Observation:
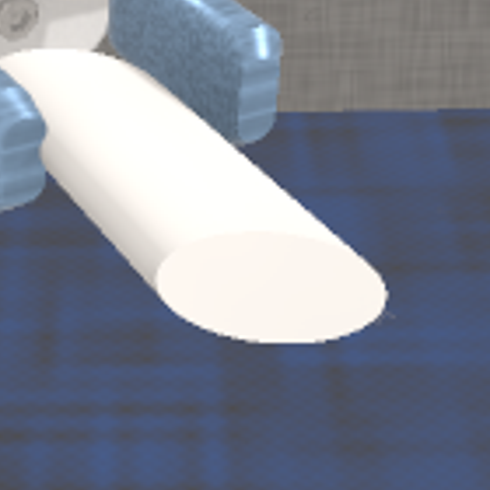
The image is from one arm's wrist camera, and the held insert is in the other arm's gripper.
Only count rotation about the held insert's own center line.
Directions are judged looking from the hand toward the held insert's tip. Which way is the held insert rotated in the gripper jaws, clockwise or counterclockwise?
counterclockwise
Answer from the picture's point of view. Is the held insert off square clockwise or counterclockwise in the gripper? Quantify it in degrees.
clockwise, 20 degrees
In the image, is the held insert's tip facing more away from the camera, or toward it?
toward
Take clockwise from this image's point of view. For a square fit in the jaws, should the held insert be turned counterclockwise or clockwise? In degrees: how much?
counterclockwise, 20 degrees
